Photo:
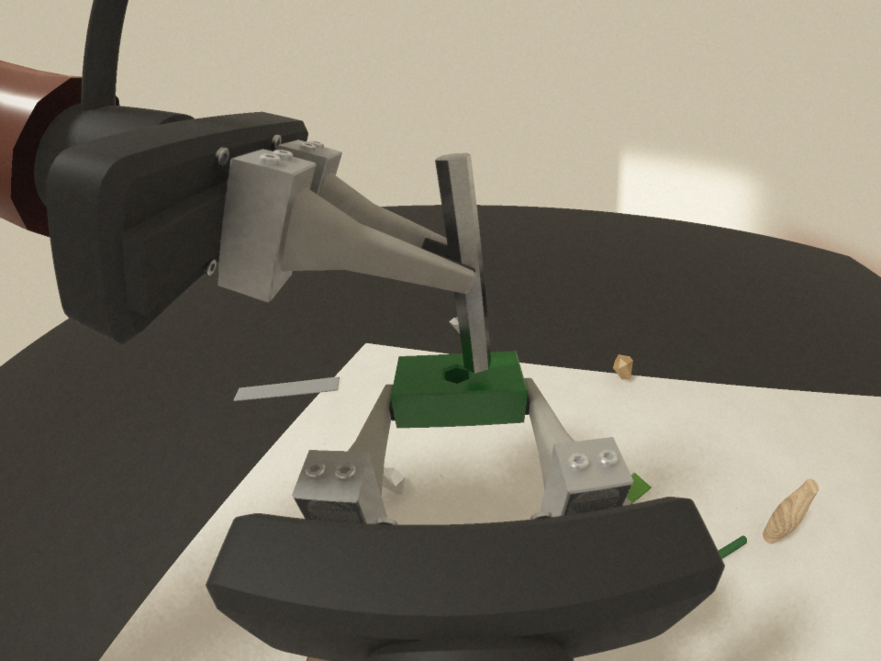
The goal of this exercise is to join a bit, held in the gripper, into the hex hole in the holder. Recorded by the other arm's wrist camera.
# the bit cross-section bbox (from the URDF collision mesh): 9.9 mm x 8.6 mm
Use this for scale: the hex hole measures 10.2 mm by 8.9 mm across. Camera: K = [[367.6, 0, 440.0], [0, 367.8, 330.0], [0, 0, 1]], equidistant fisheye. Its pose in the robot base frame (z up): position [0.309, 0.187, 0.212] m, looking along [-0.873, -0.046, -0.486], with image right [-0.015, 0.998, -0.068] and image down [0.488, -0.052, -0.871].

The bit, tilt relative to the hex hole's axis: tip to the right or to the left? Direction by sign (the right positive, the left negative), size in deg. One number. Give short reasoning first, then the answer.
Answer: Tip at (477, 365)
50 mm back along its center line: (462, 228)
If it were straight, that would be at (474, 223)
The difference has a component of 13.0 px to the left
At about 3.46 px/mm, that's 13.0 / 3.46 = 3.8 mm
Its back end leans asin(3.8 / 50) = 4° that way, so its tip points to the right
Answer: 4
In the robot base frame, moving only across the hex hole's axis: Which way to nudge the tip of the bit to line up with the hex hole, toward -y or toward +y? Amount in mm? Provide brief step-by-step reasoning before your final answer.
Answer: Move to the right ≈ -7.7 mm, along [0.03, 1.00, -0.01]
Move away from the viewer ≈ 2.5 mm, along [-1.00, 0.03, 0.00]
y: -7.7 × 1.0 + 2.5 × 0.03 = -7.6 mm
Answer: -y, 7.6 mm
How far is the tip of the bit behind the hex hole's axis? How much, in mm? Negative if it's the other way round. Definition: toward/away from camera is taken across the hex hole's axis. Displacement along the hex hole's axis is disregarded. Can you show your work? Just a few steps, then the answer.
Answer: Tip at (477, 365), hex hole at (456, 373)
Gap along the axis ≈ 5.0 mm
Pushed straight in, it lands at (478, 376)
Its miss has a component of 4.1 px toward the viewer
Scale that way ≈ 1.63 px/mm
Offset = 4.1 / 1.63 = 2.5 mm
Answer: -2.5
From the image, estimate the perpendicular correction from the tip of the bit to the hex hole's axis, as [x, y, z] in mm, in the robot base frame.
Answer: [-2.7, -7.7, 0.0]
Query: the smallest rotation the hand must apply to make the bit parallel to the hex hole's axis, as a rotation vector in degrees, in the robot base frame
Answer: [-4, -4, 0]
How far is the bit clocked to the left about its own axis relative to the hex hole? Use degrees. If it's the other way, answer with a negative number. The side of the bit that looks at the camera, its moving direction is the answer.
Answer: 17
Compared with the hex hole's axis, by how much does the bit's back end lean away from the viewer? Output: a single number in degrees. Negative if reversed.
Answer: -4
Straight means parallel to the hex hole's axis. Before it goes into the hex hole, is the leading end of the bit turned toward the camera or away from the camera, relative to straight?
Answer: away
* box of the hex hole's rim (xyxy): [444, 365, 469, 381]
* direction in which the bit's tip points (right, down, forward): [0.14, 0.83, 0.54]
